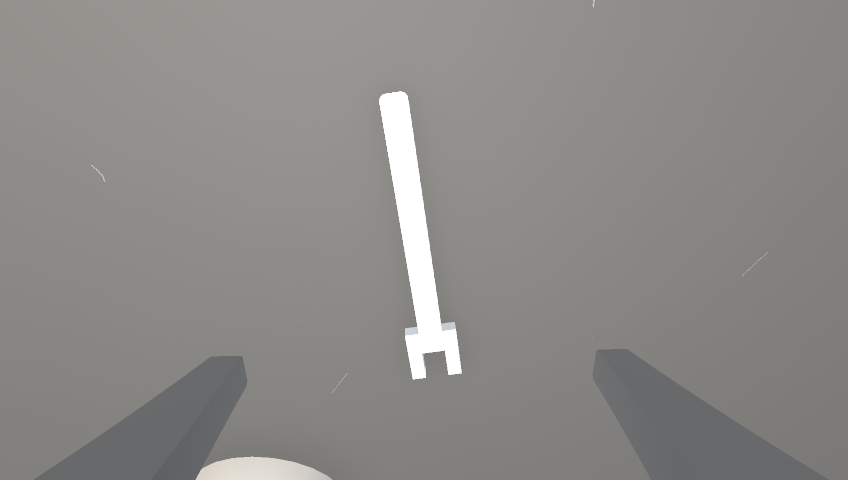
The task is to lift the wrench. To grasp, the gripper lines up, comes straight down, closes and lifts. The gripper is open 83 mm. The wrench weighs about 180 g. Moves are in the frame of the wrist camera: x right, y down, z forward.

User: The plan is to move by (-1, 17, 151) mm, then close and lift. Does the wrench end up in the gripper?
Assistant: Yes
